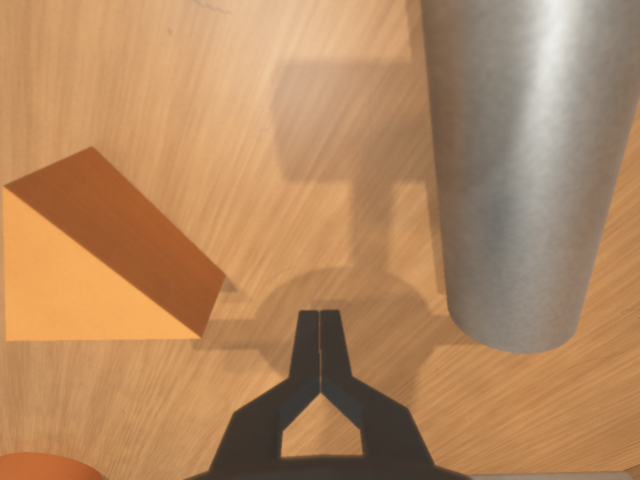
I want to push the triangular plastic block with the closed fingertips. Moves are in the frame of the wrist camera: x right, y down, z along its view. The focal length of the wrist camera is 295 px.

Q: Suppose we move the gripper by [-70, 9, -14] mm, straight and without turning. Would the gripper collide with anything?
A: No

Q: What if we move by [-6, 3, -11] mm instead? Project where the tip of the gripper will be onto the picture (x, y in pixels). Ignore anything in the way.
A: [300, 337]
